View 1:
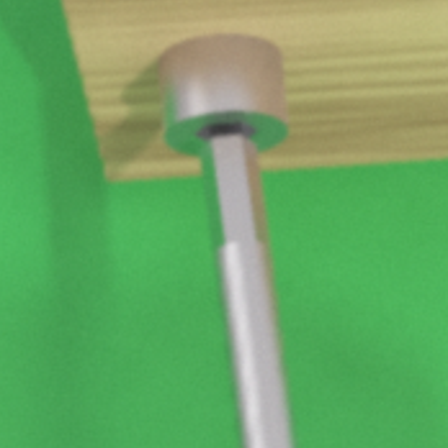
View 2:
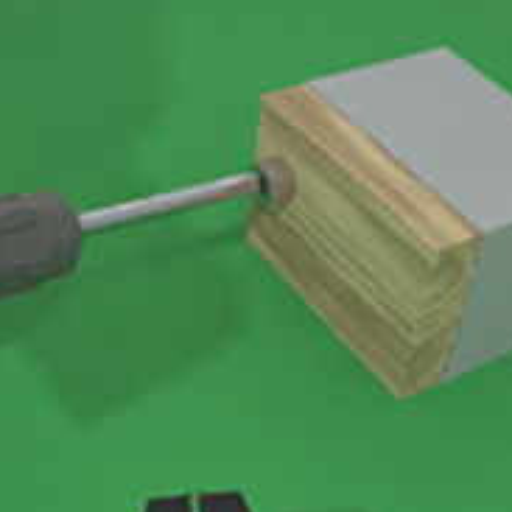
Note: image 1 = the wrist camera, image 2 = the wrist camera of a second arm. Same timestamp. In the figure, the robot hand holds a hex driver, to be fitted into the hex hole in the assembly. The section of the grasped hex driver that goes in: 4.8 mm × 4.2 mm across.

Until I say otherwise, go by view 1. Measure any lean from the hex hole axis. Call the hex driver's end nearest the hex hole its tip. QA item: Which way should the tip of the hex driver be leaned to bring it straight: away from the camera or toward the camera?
The tip should be leaned 5.8° toward the camera.
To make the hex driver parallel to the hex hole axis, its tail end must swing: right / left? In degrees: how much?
3.0 deg left
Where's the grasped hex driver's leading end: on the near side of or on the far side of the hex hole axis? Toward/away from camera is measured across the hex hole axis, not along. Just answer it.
Near side
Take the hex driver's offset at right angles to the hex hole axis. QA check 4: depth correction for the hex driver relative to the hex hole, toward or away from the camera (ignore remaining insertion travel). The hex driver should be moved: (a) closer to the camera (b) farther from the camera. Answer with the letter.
b
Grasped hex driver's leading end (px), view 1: [227, 145]
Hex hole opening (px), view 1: [226, 135]
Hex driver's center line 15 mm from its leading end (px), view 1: [249, 309]
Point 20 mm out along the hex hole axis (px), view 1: [244, 362]
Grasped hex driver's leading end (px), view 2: [254, 182]
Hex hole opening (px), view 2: [259, 185]
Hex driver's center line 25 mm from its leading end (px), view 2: [162, 205]
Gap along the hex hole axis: 1 mm
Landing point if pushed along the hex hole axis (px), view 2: [259, 181]
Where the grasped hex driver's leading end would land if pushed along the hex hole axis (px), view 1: [225, 129]
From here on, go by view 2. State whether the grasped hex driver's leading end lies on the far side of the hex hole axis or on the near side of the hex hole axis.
Near side
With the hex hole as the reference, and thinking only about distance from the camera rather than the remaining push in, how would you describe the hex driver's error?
Closer to the camera than the target
